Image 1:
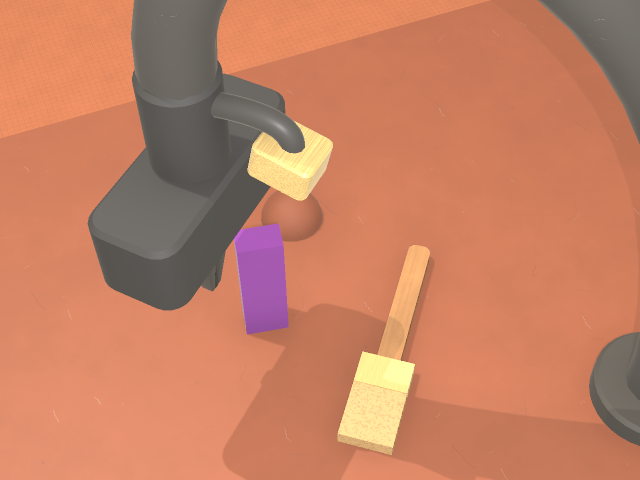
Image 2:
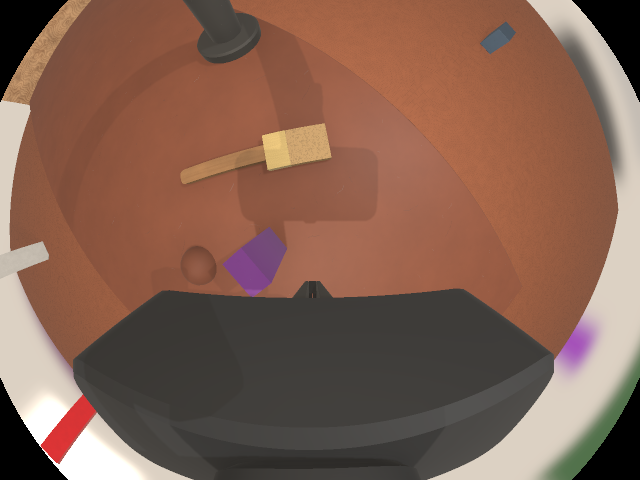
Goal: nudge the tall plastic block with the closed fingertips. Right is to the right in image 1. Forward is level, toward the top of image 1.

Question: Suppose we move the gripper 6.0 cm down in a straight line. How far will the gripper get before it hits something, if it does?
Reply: All the way
